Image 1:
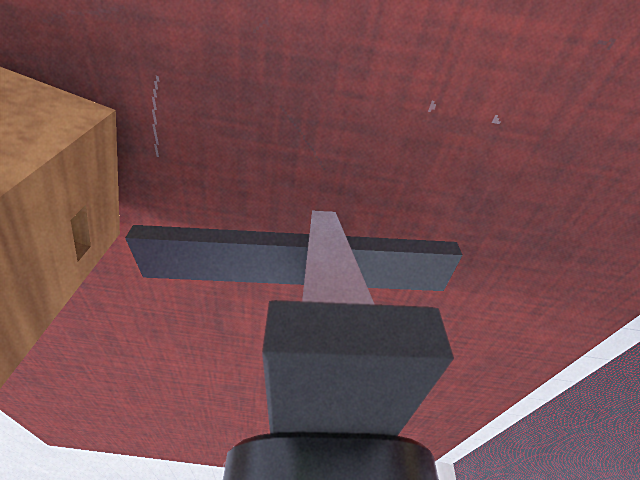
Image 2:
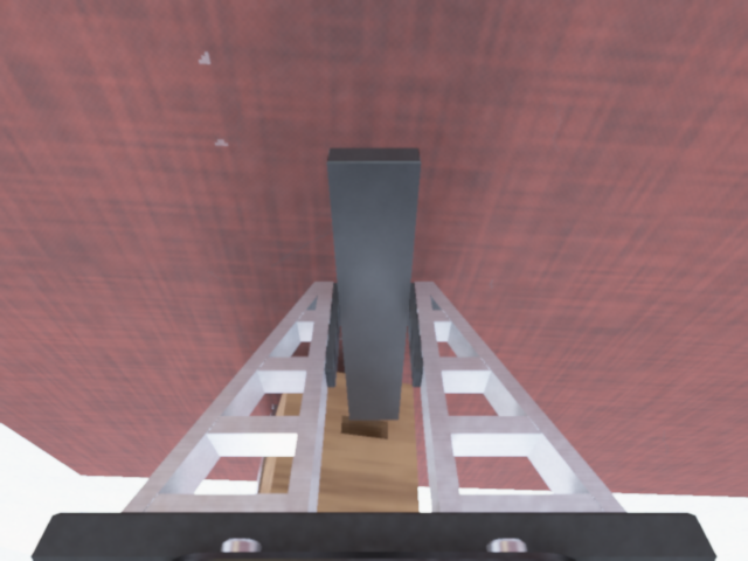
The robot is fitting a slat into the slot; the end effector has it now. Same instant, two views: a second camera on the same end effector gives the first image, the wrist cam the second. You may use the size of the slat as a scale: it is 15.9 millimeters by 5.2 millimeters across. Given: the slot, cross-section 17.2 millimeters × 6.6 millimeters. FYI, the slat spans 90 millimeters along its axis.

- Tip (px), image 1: [137, 252]
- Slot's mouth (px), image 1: [81, 234]
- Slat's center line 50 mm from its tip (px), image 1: [315, 260]
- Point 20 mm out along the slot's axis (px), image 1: [155, 256]
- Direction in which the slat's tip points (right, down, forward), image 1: [-1.00, -0.05, -0.05]
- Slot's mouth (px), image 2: [364, 427]
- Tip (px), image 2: [374, 412]
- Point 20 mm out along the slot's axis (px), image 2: [382, 403]
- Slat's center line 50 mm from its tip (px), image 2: [374, 309]
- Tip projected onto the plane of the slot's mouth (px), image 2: [360, 430]
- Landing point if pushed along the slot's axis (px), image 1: [77, 234]

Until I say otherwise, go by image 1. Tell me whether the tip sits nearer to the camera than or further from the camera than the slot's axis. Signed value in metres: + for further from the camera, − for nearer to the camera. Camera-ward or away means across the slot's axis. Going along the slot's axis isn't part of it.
-0.0021

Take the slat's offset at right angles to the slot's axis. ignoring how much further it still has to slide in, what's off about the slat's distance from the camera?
it's too close

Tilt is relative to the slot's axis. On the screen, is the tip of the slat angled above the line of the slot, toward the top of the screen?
No

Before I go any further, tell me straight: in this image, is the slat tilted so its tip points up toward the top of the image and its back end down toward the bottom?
No

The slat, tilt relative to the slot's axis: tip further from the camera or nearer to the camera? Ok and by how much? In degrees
Further, 11°

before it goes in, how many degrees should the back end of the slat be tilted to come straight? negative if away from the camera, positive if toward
-11°

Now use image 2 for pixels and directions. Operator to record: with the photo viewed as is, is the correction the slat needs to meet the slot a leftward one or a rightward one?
Rightward

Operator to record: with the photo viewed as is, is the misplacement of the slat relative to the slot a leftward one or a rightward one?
Leftward
